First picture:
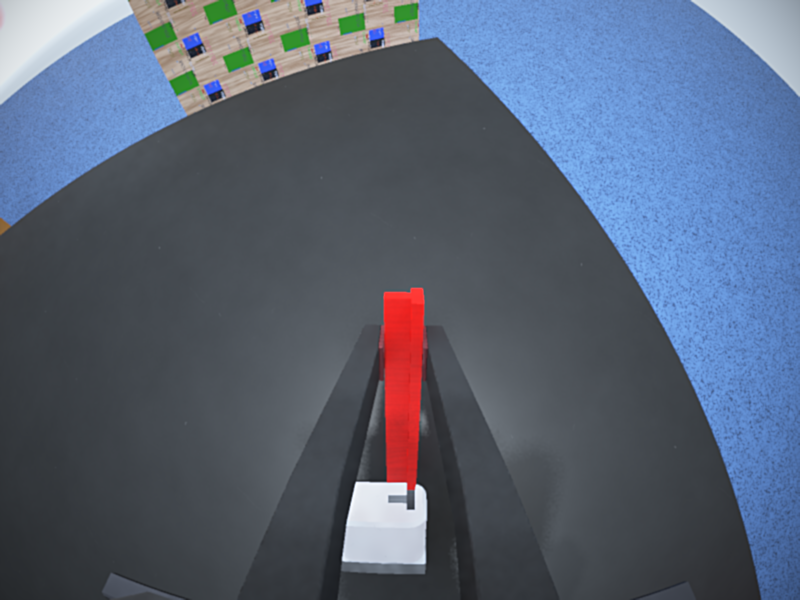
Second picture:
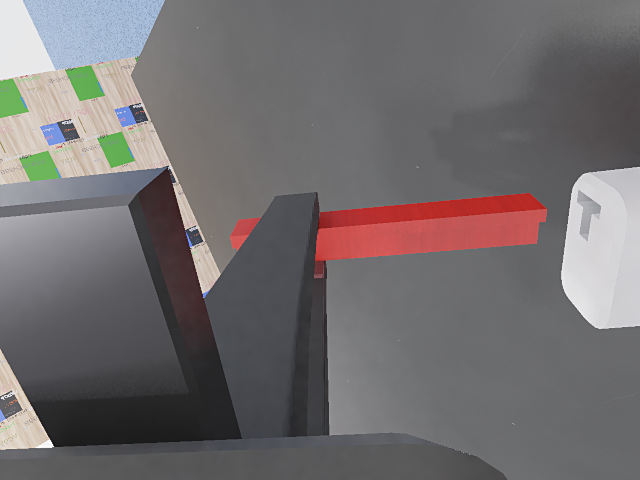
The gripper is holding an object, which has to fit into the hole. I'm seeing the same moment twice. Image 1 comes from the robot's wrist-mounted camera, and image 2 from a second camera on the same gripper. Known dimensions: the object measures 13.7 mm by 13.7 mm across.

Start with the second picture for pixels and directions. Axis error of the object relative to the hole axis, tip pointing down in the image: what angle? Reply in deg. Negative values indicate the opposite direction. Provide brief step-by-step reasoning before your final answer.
Tip at (535, 220)
50 mm back along its center line: (377, 234)
If it were straight, that would be at (377, 236)
The difference has a component of 2.7 px up in the image
At about 3.03 px/mm, that's 2.7 / 3.03 = 0.9 mm
Its tail end leans asin(0.9 / 50) = 1° that way, so its tip points down in the image
So: 1
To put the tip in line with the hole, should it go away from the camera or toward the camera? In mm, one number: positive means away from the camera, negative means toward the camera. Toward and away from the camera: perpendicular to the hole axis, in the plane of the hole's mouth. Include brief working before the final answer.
The second picture: tip at (535, 220), hole at (586, 218)
The first picture: tip at (401, 479), hole at (401, 499)
Let g be the gap along the axis, d the offset away from the second picture's camera, and s the offset downward in the second picture
s ≈ -0.8 mm
In the second picture it looks 13.7 mm out along the axis: 0.9 g + 0.43 d = 13.7
In the first picture it looks 10.1 mm out along the axis: 0.6 g + 0.72 d - 0.33 s = 10.1
Solving: g = 14.4 mm, d = 1.6 mm
So: -1.6
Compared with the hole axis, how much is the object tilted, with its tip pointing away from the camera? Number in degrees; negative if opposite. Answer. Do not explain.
1
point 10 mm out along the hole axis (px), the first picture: (401, 487)
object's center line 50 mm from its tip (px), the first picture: (402, 401)
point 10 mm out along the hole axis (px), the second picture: (552, 221)
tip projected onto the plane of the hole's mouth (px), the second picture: (583, 215)
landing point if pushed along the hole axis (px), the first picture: (401, 496)
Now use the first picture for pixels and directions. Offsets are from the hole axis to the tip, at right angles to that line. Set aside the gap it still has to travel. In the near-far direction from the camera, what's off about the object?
It's too far from the camera.
